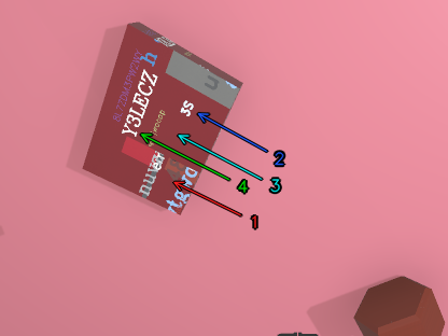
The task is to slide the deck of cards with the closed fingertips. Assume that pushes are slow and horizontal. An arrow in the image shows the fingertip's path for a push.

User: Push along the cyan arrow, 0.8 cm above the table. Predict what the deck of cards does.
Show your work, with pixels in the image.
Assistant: The push goes from (261, 179) to (179, 135).
In the image, it goes mostly left.
The center of mass is at (161, 126).
The push's line passes through the center of mass.
Pushing left, through the center of mass, slides it with almost no turn.
Answer: It slides along with almost no turn.
